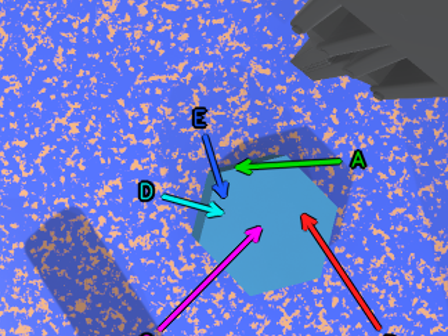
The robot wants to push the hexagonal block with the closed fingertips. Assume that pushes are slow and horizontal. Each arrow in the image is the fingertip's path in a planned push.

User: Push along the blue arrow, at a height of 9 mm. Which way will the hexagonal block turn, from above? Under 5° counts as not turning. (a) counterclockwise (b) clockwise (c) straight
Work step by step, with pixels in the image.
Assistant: The push goes from (205, 136) to (223, 195).
In the image, it goes mostly down.
The center of mass is at (261, 221).
The push's line passes left of the center of mass.
Pushing down, left of the center of mass, turns it counterclockwise.
Answer: a
